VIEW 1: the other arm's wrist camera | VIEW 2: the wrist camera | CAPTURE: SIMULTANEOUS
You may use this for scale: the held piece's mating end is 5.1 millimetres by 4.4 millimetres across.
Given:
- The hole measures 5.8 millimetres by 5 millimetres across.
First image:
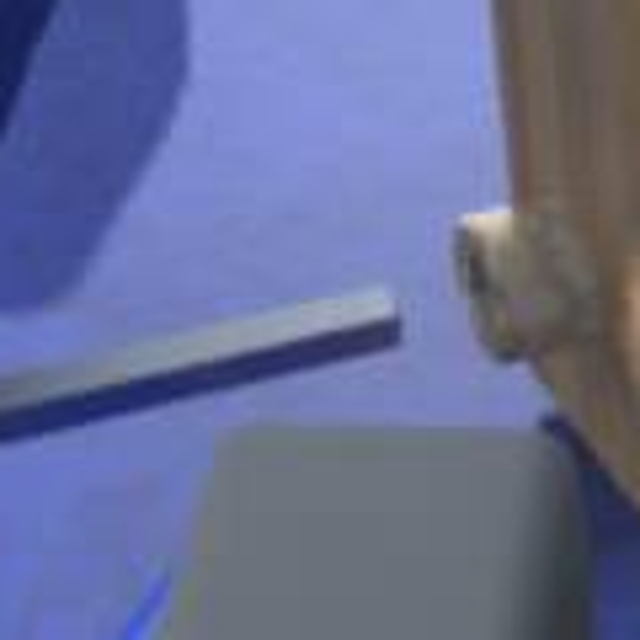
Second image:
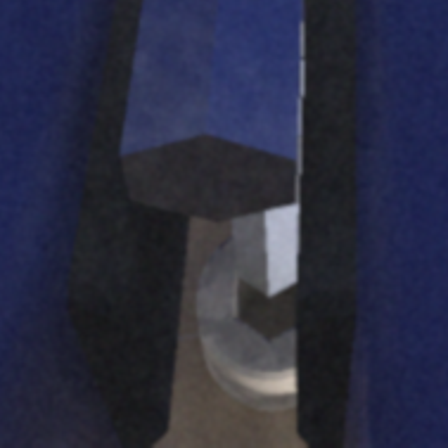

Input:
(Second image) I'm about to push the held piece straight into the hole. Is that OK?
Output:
Yes. It's lined up and straight, so guide it straight in.
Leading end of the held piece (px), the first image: (393, 315)
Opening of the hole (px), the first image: (478, 293)
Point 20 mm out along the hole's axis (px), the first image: (198, 362)
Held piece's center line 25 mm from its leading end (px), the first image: (26, 404)
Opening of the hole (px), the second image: (272, 295)
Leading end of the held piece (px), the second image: (271, 258)
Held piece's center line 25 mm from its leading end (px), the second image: (263, 65)
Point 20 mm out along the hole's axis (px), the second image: (266, 166)
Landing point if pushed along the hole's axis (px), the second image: (272, 293)
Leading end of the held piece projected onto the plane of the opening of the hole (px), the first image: (478, 294)
